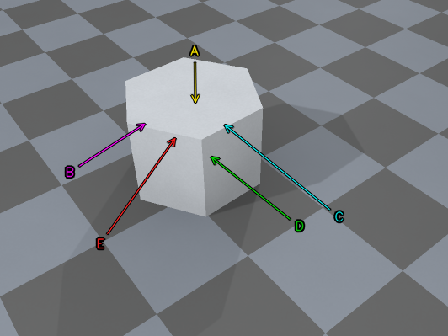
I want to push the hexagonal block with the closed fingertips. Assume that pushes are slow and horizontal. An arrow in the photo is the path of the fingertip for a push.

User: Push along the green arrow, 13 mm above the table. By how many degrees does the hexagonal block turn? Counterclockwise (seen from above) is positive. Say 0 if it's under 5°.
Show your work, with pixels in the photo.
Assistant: The push goes from (289, 219) to (211, 157).
In the photo, it goes mostly left.
The center of mass is at (194, 133). Projected to the push's height, it's at (195, 144).
The push's line passes through the center of mass.
Pushing left, through the center of mass, slides it with almost no turn.
Answer: 0
